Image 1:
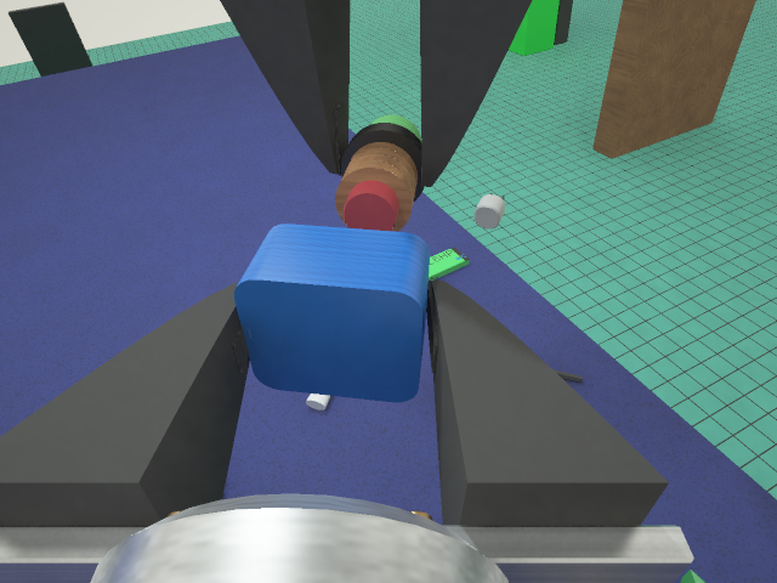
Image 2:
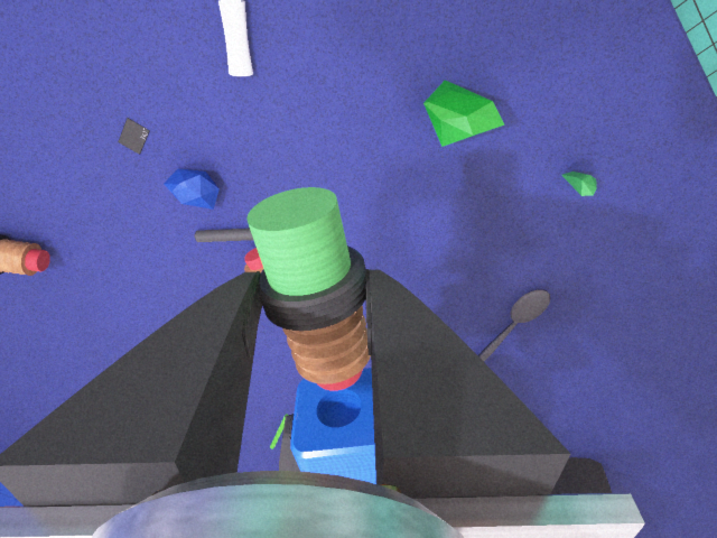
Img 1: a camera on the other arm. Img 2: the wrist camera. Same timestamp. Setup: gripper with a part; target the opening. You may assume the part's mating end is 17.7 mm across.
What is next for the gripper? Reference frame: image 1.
Swing the part's rear end 2° closer to the camera, pivoting on its tip. Move the part 3 mm left and 7 mm farther from the camera. Then push it straight in.

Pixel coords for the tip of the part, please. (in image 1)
(369, 216)

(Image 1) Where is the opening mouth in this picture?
(337, 281)

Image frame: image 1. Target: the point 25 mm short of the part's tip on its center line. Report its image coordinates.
(380, 184)

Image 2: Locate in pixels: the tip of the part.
(338, 371)

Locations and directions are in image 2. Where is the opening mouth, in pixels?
(338, 407)

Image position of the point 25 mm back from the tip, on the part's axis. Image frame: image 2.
(323, 317)

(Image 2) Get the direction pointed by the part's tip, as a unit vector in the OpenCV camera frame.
[0.17, 0.82, 0.55]

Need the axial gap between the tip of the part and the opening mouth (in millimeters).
27

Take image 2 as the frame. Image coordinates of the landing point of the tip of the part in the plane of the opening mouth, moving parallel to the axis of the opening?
(351, 418)

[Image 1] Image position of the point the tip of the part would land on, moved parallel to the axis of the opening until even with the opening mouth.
(353, 266)
